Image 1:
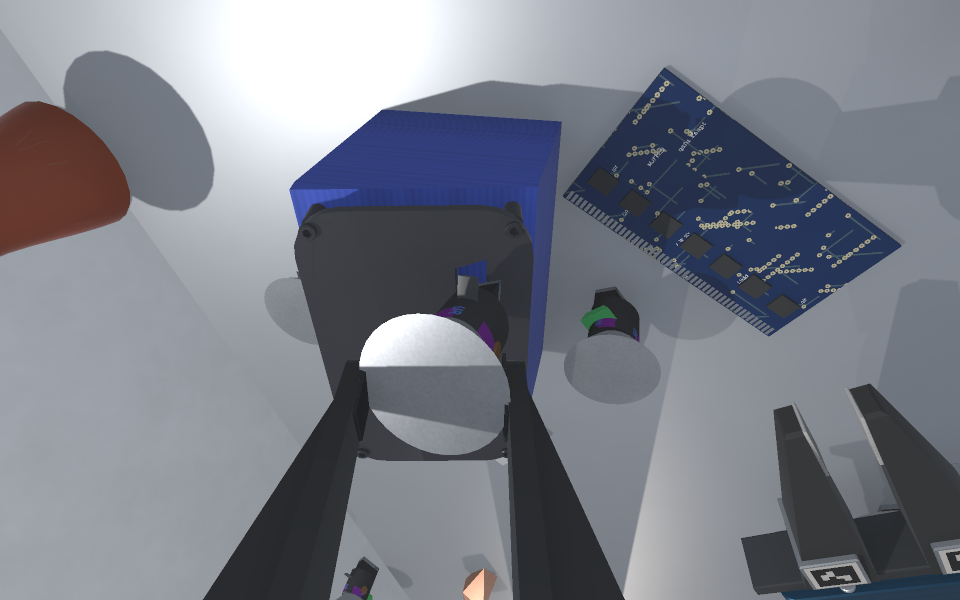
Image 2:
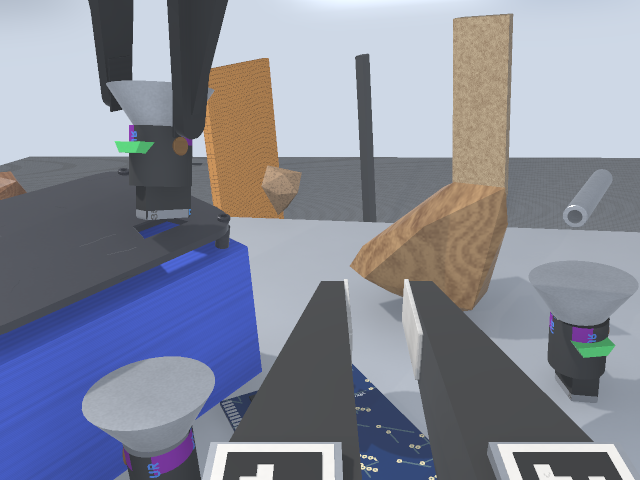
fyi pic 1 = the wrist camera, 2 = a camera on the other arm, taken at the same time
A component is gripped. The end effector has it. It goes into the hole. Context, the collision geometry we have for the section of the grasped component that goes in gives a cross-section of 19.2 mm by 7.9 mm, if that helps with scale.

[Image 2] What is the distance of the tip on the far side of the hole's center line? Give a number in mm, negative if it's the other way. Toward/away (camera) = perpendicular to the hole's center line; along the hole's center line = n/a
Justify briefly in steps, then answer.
Image 2: tip at [161, 217], hole at [159, 224]
Image 1: tip at [486, 309], hole at [472, 290]
Let g be the gap along the axis, d the offset away from image 2's camera, and s the offset to the right in image 2
s ≈ 0.5 mm
In image 2 it looks 2.2 mm out along the axis: 0.89 g + 0.45 d = 2.2
In image 1 it looks 5.1 mm out along the axis: 0.59 g - 0.52 d - 0.62 s = 5.1
Solving: g = 4.9 mm, d = -4.8 mm
Answer: -4.8
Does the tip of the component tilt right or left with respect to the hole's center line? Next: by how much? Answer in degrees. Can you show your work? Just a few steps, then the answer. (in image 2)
Tip at [161, 217]
30 mm back along its center line: [161, 125]
If it were straight, that would be at [161, 130]
The difference has a component of 0.7 px left
At about 3.28 px/mm, that's 0.7 / 3.28 = 0.2 mm
Its back end leans asin(0.2 / 30) = 0° that way
Answer: 0°
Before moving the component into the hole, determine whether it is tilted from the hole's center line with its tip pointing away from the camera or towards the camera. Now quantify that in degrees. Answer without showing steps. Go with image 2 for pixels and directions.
21° towards
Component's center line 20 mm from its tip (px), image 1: [464, 341]
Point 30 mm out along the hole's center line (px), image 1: [470, 365]
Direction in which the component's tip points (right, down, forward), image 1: [0.28, -0.40, 0.87]
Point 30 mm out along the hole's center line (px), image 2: [160, 140]
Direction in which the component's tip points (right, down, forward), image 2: [-0.03, 0.99, 0.12]
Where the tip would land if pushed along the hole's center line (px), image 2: [160, 231]
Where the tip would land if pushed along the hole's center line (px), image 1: [486, 298]
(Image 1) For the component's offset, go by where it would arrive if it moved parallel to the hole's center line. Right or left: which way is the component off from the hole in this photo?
It's off to the right.
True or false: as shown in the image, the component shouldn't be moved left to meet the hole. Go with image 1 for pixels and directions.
False
